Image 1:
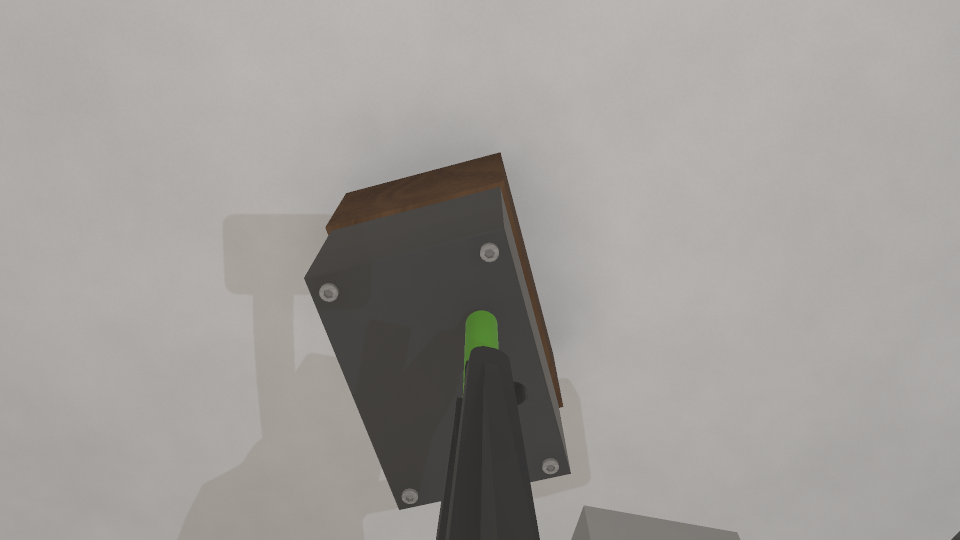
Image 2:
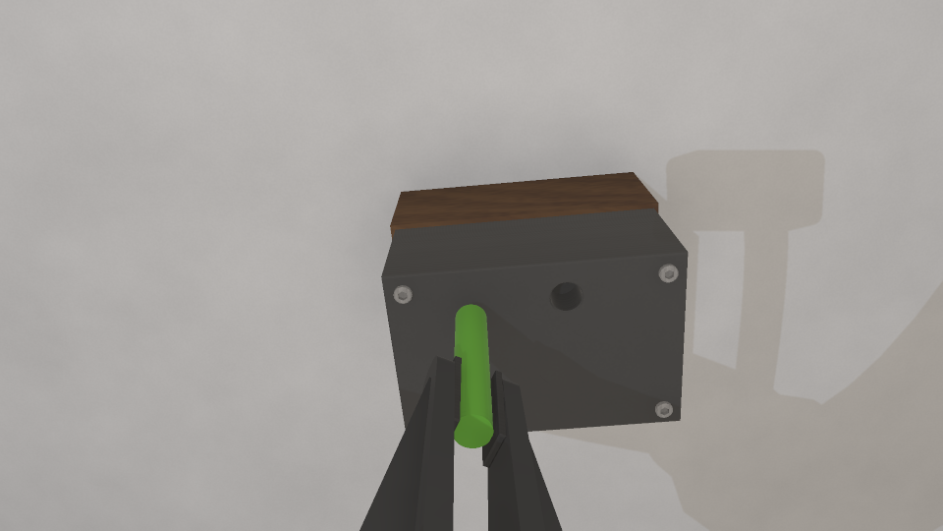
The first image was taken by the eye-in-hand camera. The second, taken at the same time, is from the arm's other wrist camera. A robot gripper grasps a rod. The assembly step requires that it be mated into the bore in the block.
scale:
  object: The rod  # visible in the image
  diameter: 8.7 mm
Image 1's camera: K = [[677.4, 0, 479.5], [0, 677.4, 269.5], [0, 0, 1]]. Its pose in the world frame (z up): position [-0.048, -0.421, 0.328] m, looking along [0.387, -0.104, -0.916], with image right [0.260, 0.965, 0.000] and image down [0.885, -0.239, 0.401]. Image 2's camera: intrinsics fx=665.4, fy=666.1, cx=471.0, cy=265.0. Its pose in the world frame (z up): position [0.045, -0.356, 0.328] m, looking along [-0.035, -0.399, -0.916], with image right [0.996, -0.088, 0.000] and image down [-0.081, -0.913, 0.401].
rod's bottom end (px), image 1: (481, 324)
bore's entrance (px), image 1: (511, 394)
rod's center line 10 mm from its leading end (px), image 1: (481, 342)
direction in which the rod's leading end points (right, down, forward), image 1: [0.00, -0.41, 0.91]
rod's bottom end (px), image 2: (471, 318)
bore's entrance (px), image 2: (566, 297)
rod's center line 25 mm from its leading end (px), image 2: (471, 366)
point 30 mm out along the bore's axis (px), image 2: (582, 352)
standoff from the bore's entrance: 4 mm
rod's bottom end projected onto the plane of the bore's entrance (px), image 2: (471, 311)
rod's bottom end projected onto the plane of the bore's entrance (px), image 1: (481, 317)
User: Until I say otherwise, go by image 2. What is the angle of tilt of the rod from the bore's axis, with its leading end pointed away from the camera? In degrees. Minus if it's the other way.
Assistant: -0.1
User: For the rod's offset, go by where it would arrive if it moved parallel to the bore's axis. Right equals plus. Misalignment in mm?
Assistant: -27 mm
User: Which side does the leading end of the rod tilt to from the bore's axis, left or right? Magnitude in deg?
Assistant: 0.4° left
